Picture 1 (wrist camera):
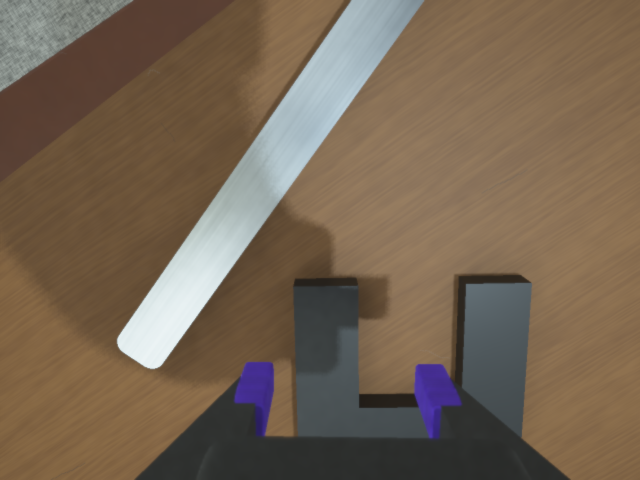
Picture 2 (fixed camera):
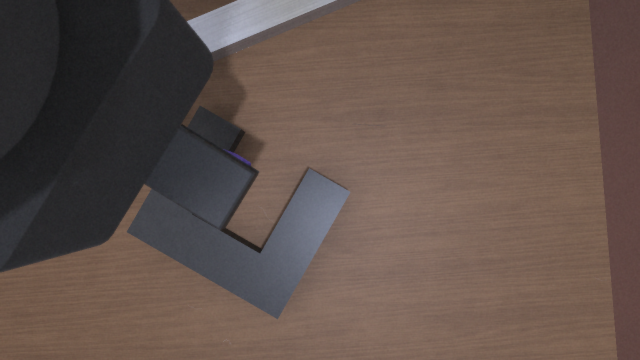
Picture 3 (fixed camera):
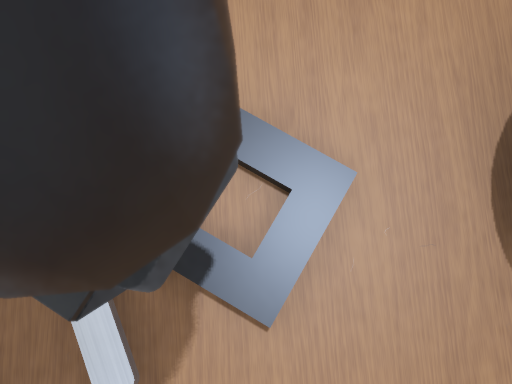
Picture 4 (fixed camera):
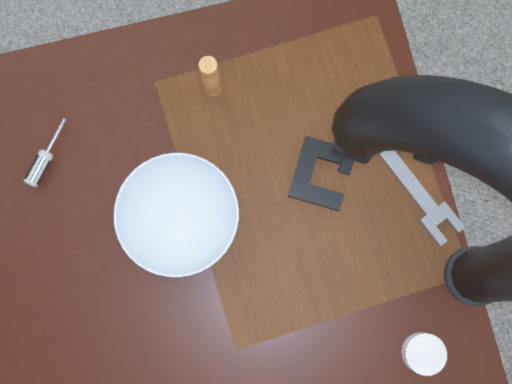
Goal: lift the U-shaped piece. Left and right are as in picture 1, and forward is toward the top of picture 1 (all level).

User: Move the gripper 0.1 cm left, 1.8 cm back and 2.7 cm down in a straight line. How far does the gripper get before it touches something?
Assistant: All the way
